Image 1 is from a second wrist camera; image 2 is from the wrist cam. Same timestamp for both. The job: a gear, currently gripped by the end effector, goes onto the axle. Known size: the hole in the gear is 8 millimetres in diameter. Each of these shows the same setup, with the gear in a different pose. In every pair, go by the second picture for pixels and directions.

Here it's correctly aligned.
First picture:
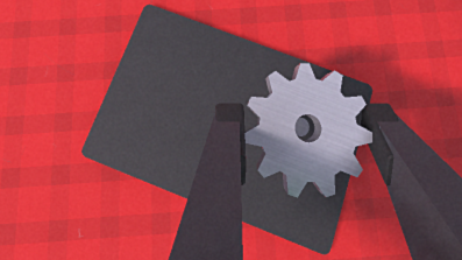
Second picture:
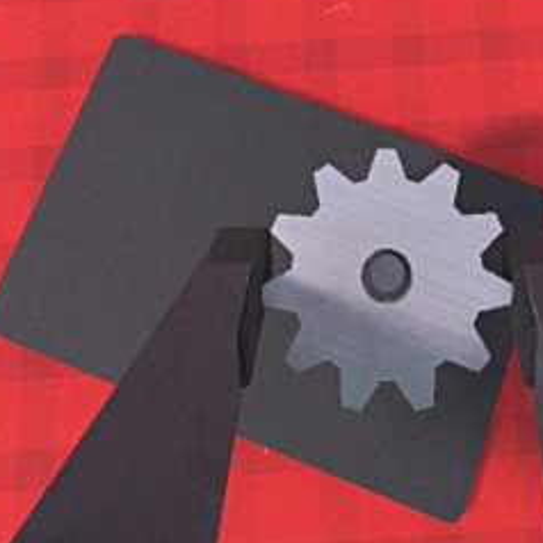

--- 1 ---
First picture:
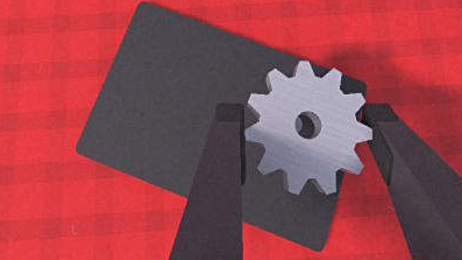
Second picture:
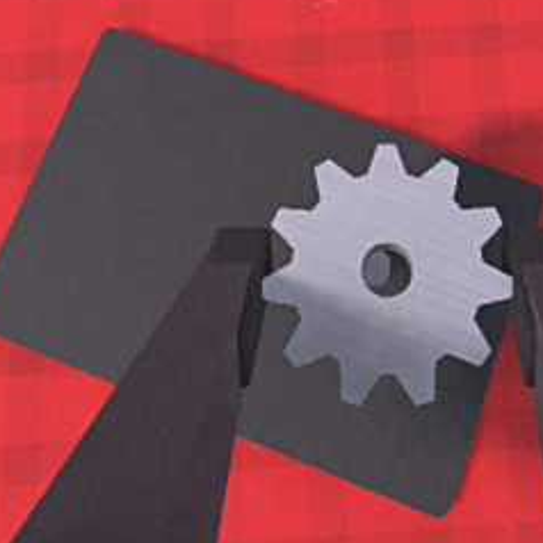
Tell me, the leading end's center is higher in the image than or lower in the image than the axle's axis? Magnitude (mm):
0.9 mm lower

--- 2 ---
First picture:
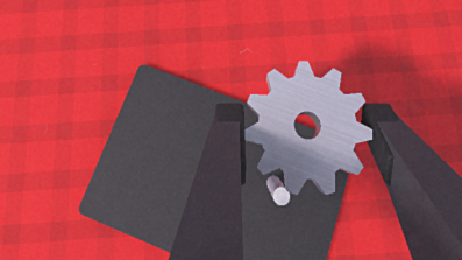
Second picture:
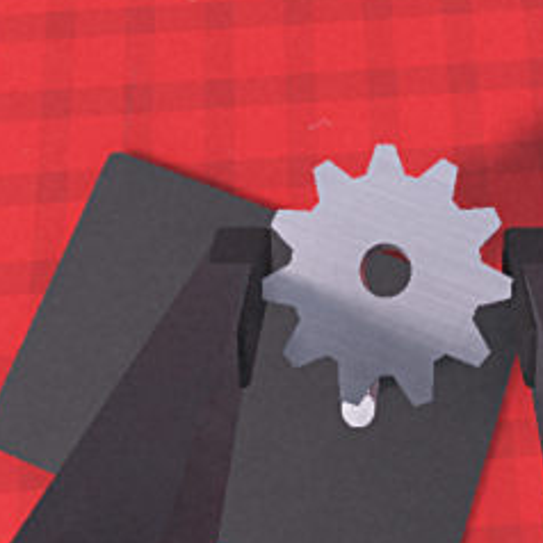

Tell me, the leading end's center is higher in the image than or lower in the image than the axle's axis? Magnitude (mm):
23.2 mm higher

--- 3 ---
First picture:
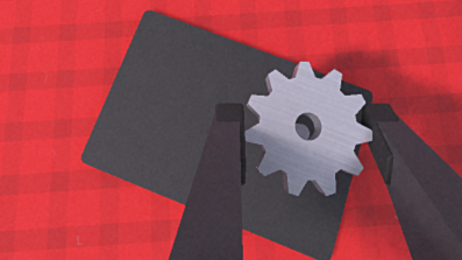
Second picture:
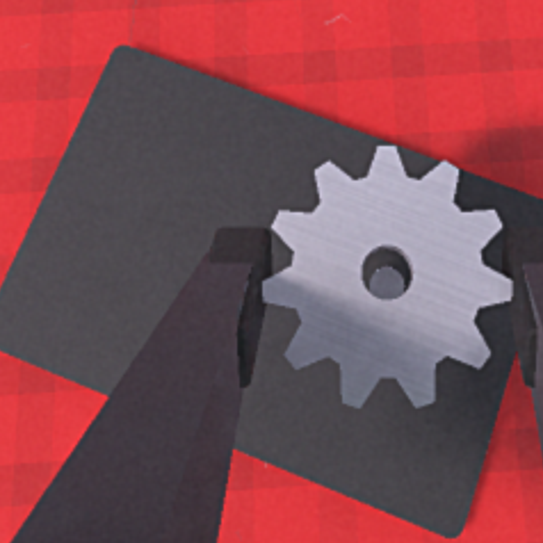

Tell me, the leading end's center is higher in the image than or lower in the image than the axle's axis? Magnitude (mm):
1.9 mm higher

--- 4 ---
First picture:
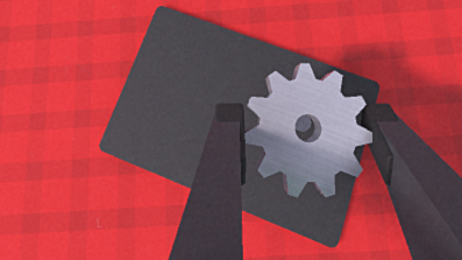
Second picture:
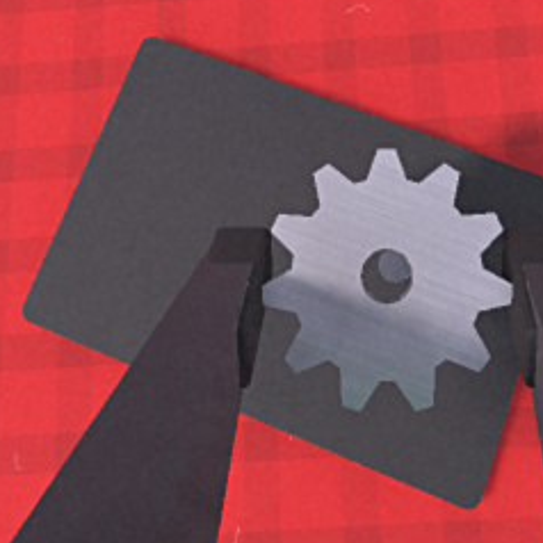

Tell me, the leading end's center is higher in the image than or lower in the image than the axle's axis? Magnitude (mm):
1.3 mm lower
